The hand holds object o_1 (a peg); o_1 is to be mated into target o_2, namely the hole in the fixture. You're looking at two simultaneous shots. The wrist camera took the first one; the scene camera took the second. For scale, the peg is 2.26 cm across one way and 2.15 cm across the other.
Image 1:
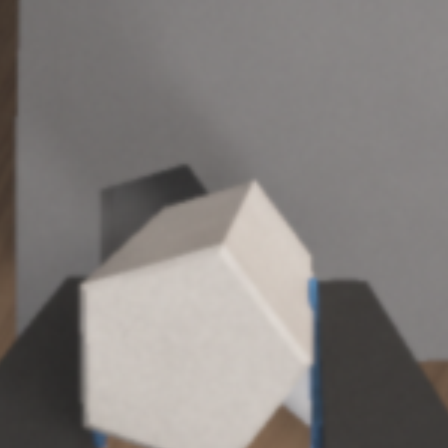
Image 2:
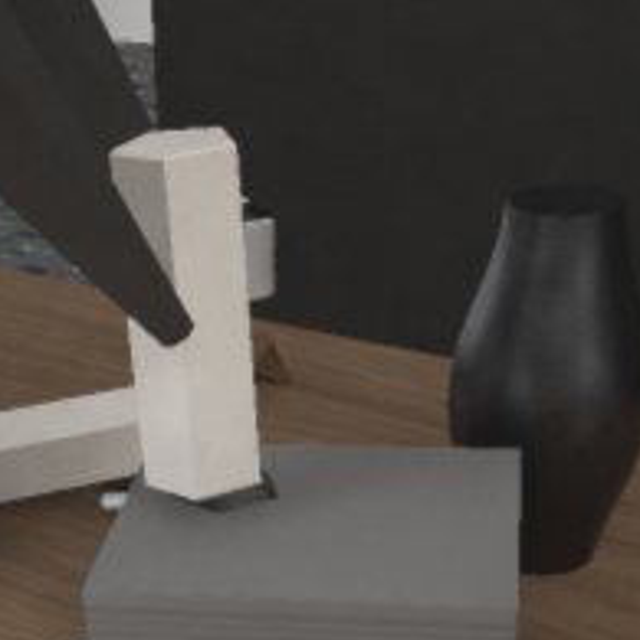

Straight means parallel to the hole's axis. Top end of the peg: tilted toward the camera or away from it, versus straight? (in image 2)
Away

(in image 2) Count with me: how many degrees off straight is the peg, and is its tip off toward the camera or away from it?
2 degrees, toward the camera.

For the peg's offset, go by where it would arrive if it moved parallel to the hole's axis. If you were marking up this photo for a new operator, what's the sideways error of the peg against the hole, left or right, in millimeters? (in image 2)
Left, 3.8 mm

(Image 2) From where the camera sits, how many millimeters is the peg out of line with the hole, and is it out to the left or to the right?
3.8 mm, to the left

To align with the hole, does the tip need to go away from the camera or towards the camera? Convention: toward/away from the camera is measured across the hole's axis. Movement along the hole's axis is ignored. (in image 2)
Away

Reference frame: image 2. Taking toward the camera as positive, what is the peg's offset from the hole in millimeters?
10.1 mm

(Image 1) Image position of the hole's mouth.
(162, 236)

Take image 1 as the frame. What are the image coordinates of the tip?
(229, 255)

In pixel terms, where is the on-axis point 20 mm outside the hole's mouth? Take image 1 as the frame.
(147, 249)

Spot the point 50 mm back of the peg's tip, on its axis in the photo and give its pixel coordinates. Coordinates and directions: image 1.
(197, 329)

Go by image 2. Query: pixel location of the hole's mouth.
(225, 488)

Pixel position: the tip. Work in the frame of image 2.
(206, 478)

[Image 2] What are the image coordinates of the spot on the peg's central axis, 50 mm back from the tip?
(183, 223)

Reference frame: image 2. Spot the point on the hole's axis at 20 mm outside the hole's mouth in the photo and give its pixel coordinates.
(222, 396)

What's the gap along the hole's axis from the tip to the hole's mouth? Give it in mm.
7.0 mm

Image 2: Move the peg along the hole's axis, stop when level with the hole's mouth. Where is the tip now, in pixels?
(207, 510)

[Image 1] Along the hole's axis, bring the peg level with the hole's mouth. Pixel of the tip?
(231, 250)

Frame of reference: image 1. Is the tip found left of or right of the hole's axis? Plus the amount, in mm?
Right, 10.6 mm

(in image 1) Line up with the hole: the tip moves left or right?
Left

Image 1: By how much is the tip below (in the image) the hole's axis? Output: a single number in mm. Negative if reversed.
2.1
